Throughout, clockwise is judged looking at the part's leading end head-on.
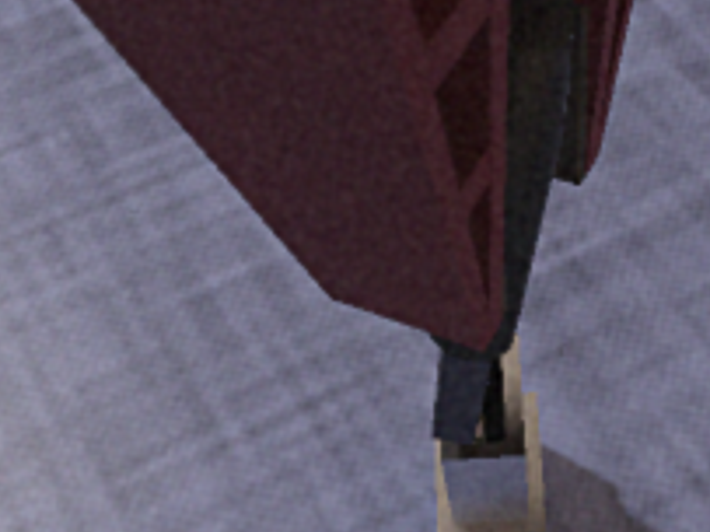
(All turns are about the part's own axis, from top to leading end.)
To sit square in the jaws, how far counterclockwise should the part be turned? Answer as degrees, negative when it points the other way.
+22
